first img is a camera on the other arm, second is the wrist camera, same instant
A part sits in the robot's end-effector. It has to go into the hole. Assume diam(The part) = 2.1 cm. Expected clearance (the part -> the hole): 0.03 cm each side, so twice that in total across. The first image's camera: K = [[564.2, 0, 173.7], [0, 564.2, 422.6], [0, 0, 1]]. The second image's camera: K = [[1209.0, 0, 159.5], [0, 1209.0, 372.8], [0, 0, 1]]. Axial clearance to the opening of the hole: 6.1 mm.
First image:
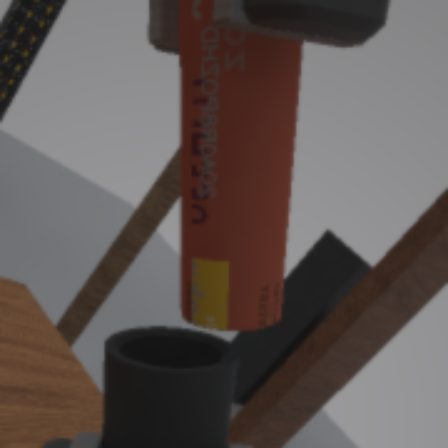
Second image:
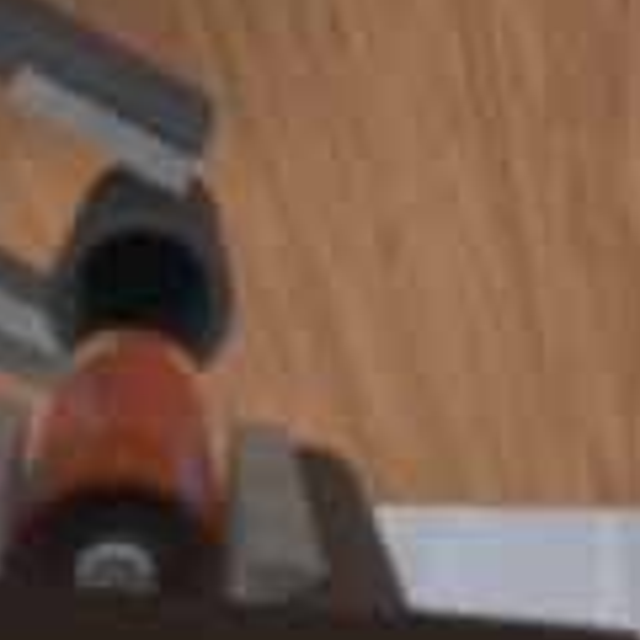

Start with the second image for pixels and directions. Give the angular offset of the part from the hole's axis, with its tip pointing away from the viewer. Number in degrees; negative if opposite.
5
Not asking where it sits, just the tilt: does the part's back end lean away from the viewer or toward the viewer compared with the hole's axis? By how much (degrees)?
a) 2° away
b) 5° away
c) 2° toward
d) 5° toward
d
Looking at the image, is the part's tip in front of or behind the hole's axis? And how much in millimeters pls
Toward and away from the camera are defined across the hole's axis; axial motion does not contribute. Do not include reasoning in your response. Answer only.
13.0 mm behind
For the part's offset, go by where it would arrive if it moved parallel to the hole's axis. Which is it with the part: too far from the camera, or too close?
Too far from the camera, 13.0 mm.
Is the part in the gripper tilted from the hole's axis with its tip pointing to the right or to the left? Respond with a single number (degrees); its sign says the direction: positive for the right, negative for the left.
0
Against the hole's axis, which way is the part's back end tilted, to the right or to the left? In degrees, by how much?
0°
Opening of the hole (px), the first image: [171, 347]
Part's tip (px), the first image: [230, 315]
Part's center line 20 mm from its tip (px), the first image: [234, 216]
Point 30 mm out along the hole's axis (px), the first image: [183, 192]
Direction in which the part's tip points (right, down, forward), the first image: [0.01, 0.88, 0.48]
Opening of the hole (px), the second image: [140, 303]
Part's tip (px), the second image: [129, 399]
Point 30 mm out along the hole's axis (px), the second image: [134, 362]
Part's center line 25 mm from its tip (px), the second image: [126, 445]
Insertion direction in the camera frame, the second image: [0.01, -0.30, 0.95]
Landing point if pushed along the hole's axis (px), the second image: [131, 386]
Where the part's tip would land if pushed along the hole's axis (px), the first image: [227, 343]
